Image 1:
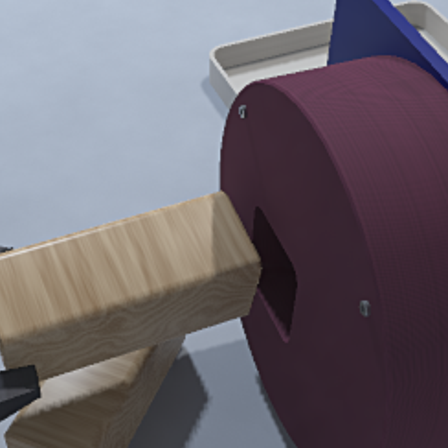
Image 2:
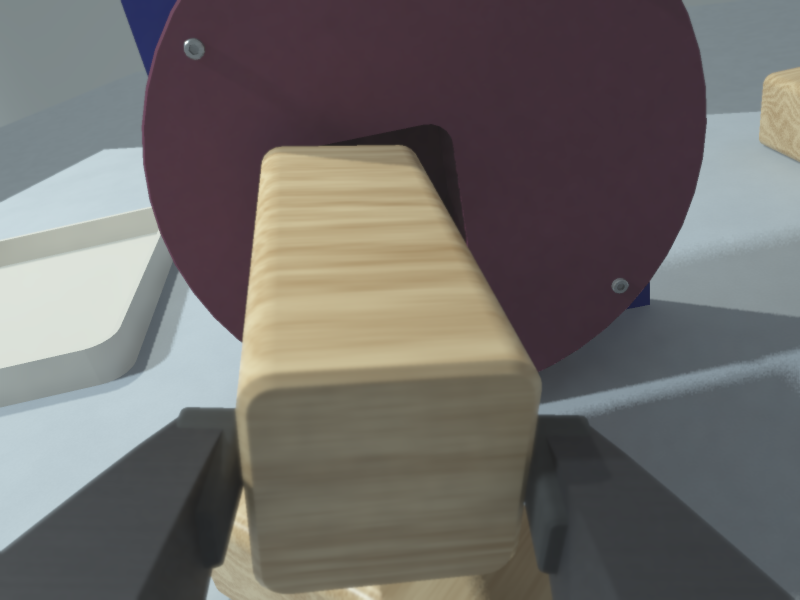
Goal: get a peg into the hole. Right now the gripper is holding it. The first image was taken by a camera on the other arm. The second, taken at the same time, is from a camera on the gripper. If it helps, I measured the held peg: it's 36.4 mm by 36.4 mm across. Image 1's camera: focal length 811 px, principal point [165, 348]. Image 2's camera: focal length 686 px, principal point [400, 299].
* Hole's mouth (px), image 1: [271, 275]
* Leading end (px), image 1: [237, 253]
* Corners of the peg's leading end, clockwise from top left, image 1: [224, 189], [263, 265], [248, 314], [214, 243]
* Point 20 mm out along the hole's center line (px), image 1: [220, 288]
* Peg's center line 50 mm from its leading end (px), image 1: [108, 292]
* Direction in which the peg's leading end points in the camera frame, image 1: [0.93, -0.30, 0.21]
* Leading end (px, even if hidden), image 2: [341, 218]
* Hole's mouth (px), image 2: [385, 210]
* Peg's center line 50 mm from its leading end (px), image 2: [360, 322]
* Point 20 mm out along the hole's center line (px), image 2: [389, 242]
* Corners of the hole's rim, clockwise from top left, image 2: [290, 151], [449, 119], [471, 262], [327, 290]
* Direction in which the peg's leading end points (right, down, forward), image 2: [-0.14, -0.47, 0.87]
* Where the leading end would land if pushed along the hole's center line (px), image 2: [341, 203]
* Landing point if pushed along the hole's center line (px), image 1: [261, 247]

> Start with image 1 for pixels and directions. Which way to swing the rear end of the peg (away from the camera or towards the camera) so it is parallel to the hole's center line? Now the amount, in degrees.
Away, 2.8°

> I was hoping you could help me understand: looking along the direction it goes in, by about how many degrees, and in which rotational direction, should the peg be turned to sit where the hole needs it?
12.2° counterclockwise

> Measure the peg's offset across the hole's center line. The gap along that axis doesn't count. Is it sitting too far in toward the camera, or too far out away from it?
Too far out away from it

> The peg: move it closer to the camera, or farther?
Closer

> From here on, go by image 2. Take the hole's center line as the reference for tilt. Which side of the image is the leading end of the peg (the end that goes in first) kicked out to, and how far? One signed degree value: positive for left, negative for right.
4.1°
